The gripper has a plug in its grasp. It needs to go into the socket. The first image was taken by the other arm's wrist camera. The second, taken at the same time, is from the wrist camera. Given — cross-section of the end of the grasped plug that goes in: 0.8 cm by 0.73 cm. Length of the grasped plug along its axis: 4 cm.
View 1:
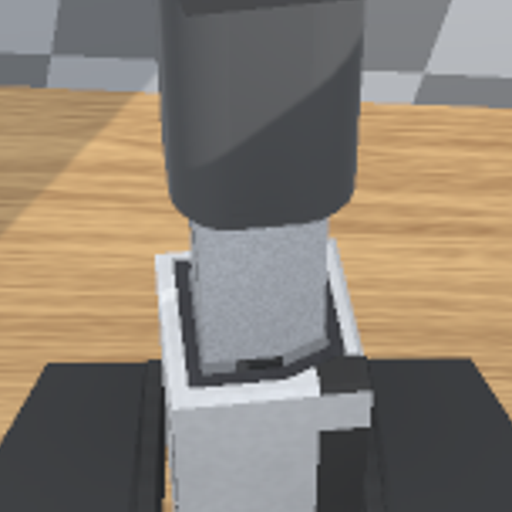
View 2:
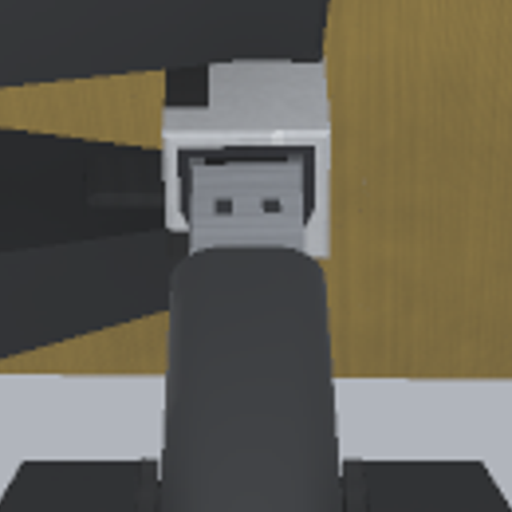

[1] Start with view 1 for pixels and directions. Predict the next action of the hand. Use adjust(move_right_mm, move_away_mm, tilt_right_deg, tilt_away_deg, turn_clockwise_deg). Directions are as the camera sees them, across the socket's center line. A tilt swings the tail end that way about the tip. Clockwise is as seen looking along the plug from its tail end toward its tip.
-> adjust(0.1, 0.0, 0, 0, 0)
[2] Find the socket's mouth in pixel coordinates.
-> [258, 314]
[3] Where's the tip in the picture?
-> [256, 309]
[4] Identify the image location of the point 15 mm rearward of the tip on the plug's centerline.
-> [256, 123]
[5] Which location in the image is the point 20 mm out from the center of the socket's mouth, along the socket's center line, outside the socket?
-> [257, 58]
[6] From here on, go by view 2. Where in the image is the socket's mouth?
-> [246, 199]
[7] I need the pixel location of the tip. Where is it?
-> [247, 202]
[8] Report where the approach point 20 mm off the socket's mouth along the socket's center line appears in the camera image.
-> [249, 372]
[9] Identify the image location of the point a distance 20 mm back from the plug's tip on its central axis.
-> [249, 376]
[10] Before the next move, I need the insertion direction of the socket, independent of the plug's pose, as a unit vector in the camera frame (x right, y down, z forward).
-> [0.05, -0.54, 0.84]
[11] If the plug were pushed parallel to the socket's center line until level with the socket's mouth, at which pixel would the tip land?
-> [247, 198]
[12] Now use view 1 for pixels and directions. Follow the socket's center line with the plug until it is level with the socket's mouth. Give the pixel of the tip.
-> [256, 314]
